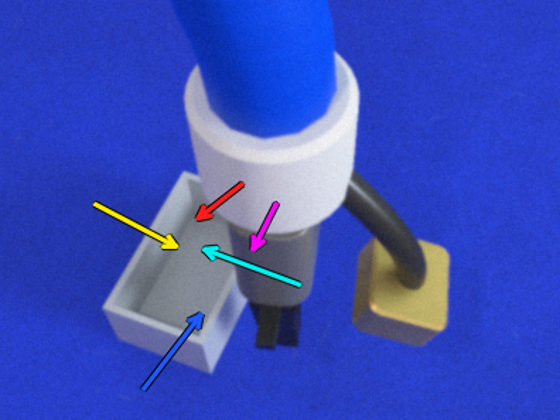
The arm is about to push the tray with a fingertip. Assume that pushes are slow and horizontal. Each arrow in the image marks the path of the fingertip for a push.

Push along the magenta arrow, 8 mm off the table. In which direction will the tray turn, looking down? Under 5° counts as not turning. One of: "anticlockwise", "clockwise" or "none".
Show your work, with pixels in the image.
The push goes from (276, 203) to (253, 248).
In the image, it goes mostly down.
The center of mass is at (198, 273). Projected to the push's height, it's at (199, 280).
The push's line passes right of the center of mass.
Pushing down, right of the center of mass, turns it clockwise.
Answer: clockwise
